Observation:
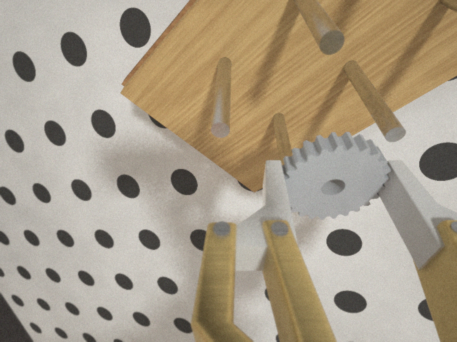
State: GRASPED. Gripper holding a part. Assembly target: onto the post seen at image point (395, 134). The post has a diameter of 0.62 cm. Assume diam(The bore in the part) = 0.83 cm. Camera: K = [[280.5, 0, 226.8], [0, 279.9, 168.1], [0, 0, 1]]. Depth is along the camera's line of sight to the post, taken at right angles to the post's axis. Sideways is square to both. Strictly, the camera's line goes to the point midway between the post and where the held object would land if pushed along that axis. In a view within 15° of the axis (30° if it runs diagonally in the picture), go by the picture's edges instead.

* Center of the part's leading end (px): [327, 173]
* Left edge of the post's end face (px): [385, 138]
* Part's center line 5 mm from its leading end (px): [331, 182]
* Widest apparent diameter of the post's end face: 22 px
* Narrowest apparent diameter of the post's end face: 13 px
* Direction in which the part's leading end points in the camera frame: [0.00, -0.69, 0.73]
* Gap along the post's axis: 1 mm
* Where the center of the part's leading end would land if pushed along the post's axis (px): [327, 171]
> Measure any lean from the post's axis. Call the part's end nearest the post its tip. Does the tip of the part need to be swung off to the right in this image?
Yes.
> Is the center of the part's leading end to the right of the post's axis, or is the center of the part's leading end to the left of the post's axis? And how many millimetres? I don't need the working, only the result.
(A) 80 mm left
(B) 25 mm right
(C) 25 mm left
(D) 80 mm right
C
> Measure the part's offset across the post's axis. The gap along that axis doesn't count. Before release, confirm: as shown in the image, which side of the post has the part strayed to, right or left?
Left
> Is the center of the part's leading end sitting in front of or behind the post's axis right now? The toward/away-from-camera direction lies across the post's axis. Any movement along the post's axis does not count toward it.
Behind
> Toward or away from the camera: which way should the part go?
Toward the camera
